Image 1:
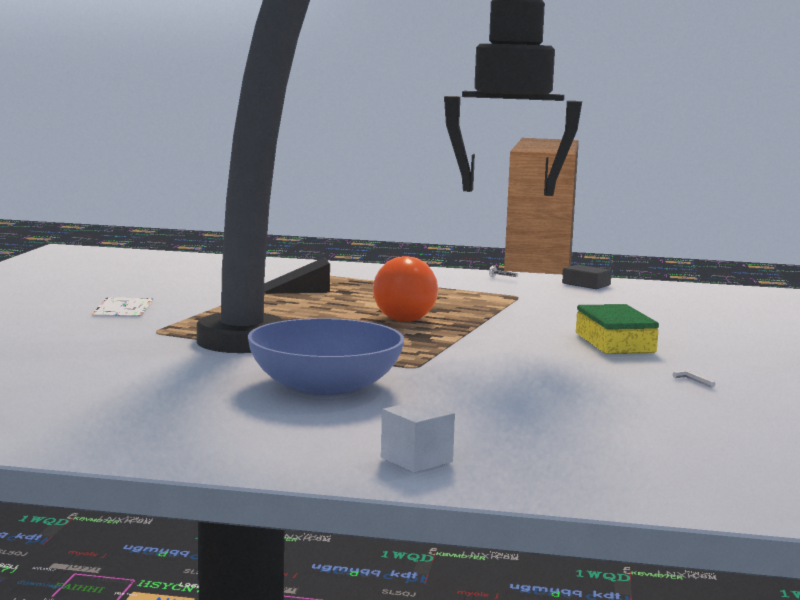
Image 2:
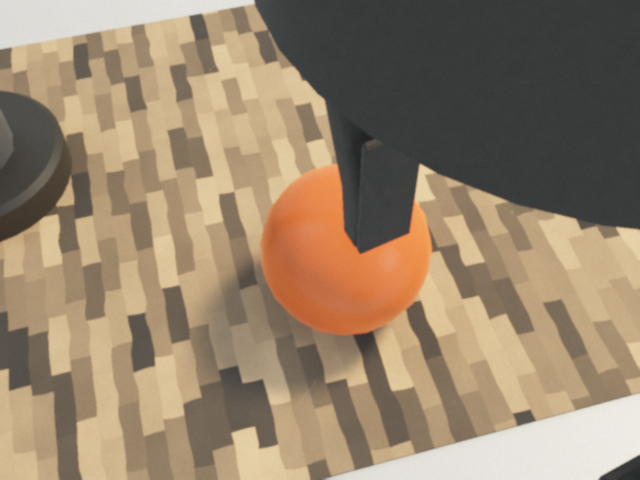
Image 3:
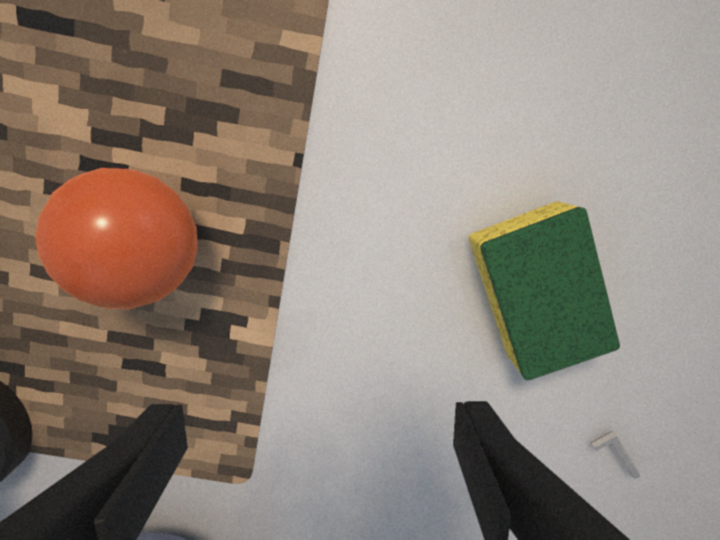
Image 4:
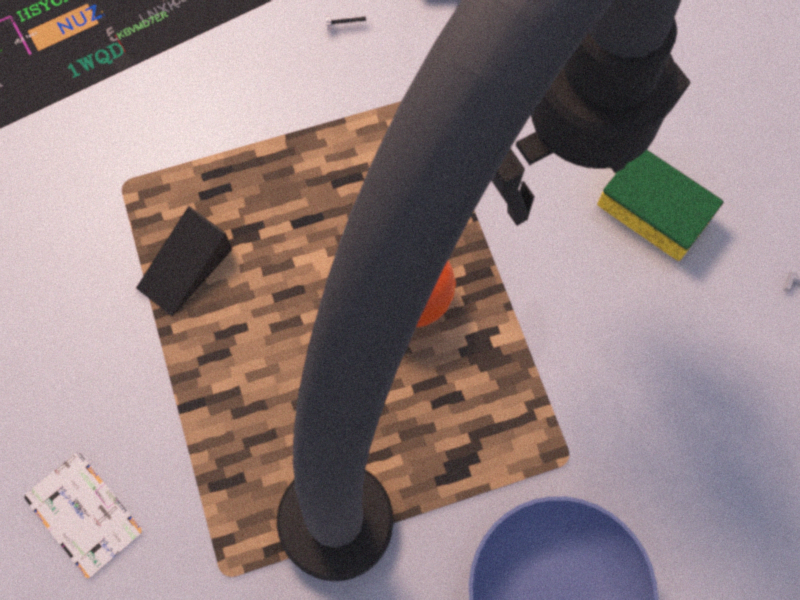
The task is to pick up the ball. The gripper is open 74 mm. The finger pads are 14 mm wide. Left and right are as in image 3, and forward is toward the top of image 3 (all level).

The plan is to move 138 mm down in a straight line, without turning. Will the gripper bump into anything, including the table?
No
